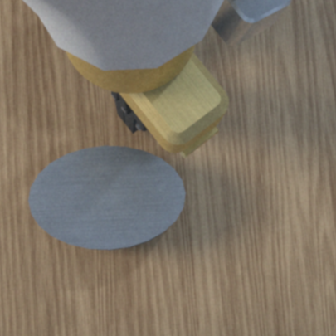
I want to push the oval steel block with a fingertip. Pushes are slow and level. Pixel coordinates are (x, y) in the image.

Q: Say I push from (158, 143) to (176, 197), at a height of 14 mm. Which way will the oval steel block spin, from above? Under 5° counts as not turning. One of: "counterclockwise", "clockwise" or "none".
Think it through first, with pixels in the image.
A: In the image, it goes mostly down.
The center of mass is at (108, 199).
The push's line passes right of the center of mass.
Pushing down, right of the center of mass, turns it clockwise.
Answer: clockwise
